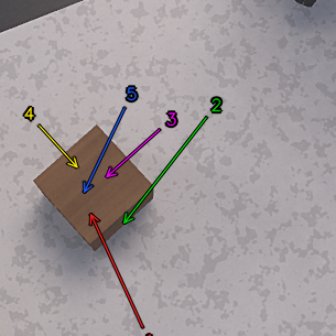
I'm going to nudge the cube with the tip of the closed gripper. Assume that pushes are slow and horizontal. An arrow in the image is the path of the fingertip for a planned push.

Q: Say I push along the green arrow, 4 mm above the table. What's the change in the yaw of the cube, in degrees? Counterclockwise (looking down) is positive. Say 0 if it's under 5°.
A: -36
